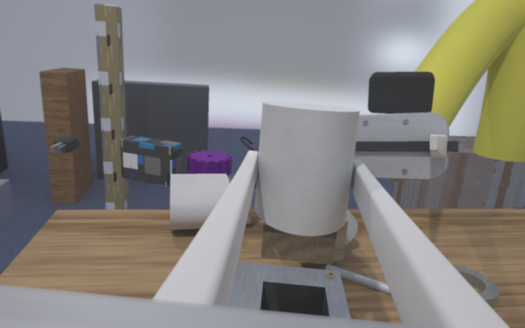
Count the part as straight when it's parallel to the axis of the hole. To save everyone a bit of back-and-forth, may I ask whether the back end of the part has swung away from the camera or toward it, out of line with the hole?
Away
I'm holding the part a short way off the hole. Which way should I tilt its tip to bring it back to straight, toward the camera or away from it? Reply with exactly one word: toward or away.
away
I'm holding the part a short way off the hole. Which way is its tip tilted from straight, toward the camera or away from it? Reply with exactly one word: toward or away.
toward
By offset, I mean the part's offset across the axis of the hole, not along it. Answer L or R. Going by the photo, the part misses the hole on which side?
L
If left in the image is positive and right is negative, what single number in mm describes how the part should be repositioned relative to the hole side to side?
-2.1 mm
